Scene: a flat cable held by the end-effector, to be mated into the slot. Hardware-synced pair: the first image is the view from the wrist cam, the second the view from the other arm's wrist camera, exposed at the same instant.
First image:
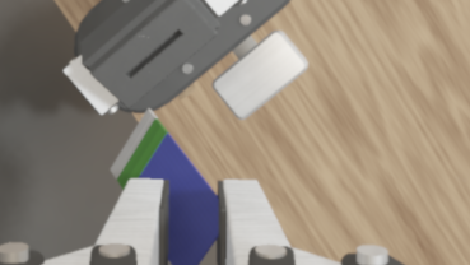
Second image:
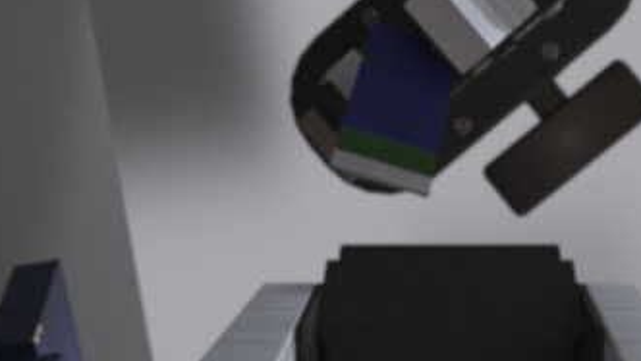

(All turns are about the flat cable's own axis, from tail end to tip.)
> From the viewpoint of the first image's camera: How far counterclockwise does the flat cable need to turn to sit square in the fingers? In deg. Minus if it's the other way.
36

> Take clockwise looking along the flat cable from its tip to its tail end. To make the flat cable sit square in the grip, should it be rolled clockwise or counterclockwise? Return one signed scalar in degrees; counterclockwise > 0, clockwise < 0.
-36

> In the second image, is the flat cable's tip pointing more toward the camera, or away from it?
Toward
